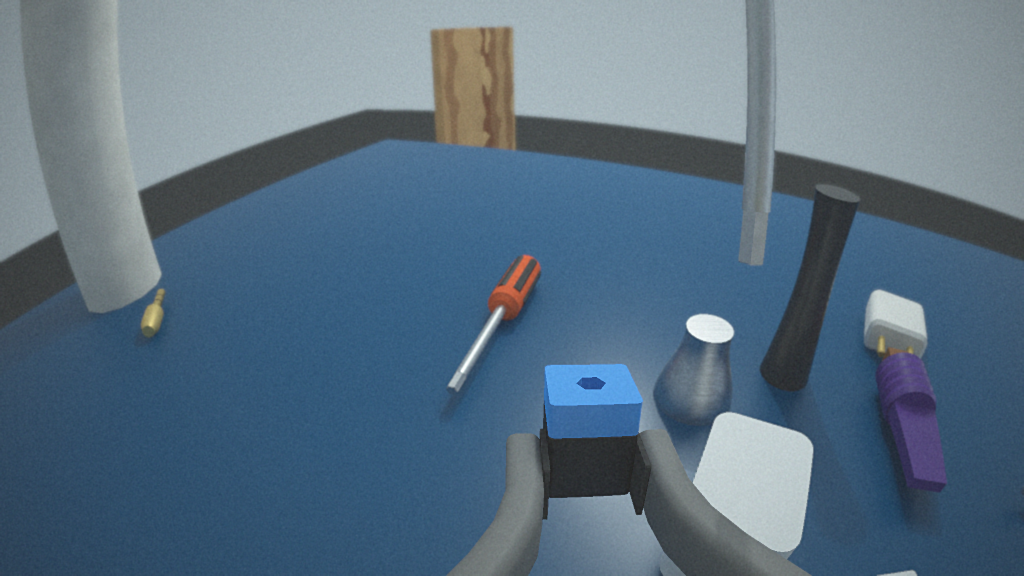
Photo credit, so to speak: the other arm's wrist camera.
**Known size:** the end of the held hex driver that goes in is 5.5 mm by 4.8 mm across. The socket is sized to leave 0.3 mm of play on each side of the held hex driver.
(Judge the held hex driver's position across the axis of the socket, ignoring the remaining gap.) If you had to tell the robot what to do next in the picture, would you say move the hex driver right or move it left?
I'd say move it left.
